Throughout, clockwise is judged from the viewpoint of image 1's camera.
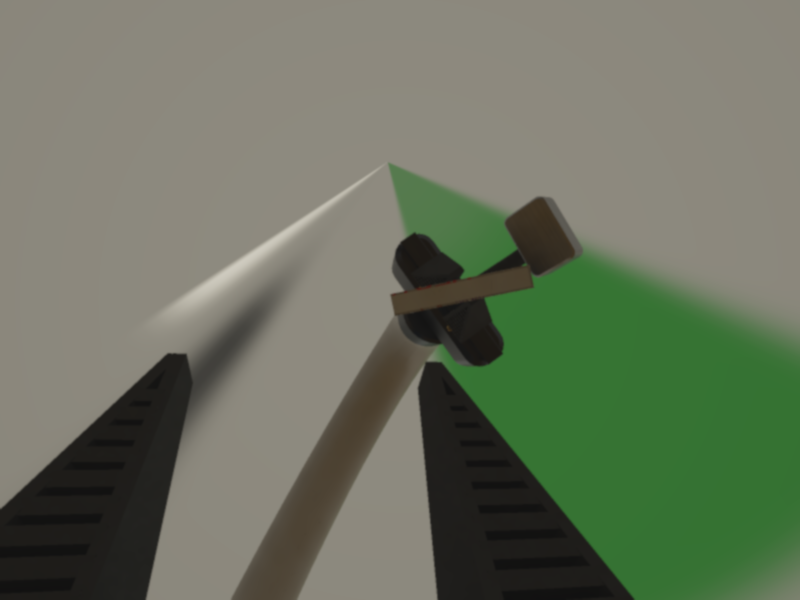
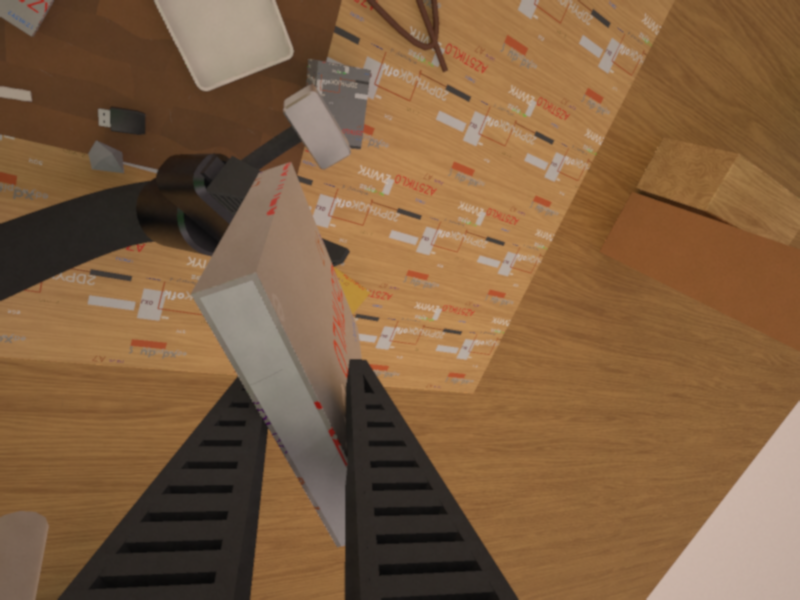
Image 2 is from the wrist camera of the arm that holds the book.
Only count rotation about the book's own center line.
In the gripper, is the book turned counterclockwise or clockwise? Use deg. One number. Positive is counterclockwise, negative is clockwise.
-24
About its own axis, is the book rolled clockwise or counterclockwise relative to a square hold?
Clockwise
